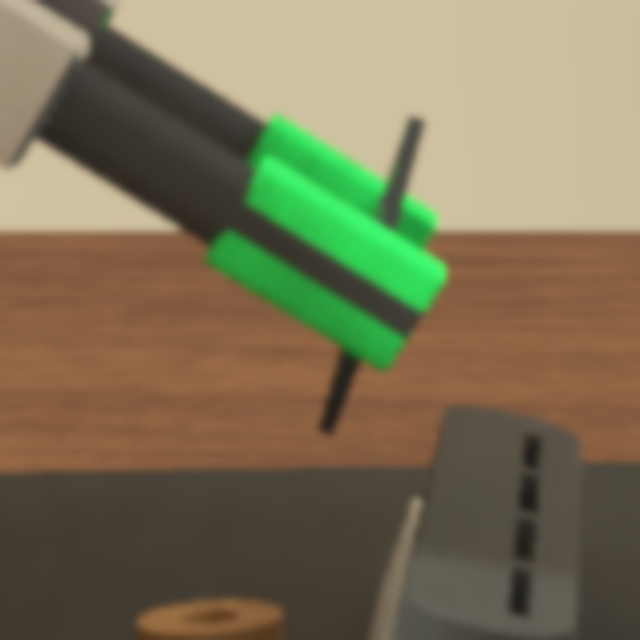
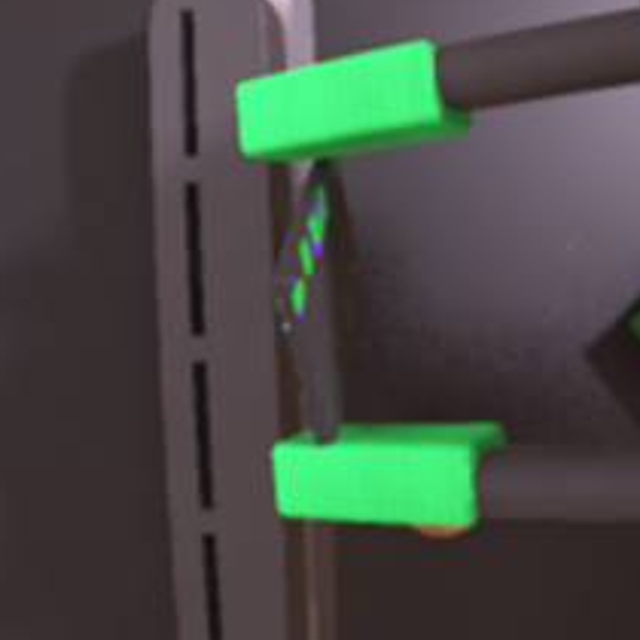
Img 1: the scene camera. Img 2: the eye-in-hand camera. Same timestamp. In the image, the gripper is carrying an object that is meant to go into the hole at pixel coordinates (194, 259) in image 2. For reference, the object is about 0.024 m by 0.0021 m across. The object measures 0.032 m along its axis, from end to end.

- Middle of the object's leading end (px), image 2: (343, 222)
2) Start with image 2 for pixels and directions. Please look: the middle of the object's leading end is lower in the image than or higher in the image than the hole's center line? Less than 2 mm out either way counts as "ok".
Higher
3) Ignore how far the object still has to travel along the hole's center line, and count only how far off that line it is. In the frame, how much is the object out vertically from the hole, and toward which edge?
5 mm, toward the top edge
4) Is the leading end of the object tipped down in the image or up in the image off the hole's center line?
Up
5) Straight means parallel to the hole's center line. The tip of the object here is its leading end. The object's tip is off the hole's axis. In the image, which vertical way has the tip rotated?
Up
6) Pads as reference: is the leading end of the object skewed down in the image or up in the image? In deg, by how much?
32° up
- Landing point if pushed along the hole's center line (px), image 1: (314, 497)
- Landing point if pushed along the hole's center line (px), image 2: (355, 225)
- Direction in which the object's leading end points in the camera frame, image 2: [0.19, -0.55, 0.81]
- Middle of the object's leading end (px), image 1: (337, 399)
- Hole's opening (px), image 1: (525, 539)
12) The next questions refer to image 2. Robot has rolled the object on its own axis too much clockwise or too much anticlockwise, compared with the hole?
anticlockwise
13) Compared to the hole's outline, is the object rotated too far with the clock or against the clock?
against
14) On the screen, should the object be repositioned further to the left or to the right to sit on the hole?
It should be repositioned further to the left.
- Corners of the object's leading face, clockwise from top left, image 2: (318, 144), (334, 142), (365, 293), (351, 294)
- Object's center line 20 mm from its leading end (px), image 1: (378, 248)
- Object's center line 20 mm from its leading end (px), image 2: (322, 307)
